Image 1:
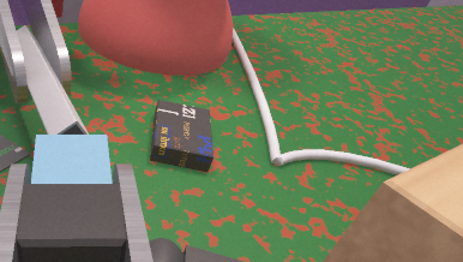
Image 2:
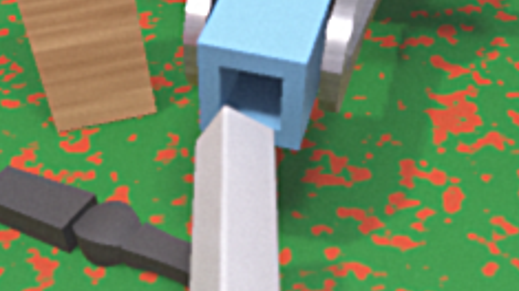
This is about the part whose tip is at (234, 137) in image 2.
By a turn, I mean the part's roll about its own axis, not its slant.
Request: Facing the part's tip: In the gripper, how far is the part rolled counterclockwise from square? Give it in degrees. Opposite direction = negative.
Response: 32
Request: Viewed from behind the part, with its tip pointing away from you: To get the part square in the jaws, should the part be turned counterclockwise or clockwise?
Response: counterclockwise
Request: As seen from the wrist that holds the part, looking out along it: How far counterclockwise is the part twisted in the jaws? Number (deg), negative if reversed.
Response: -32
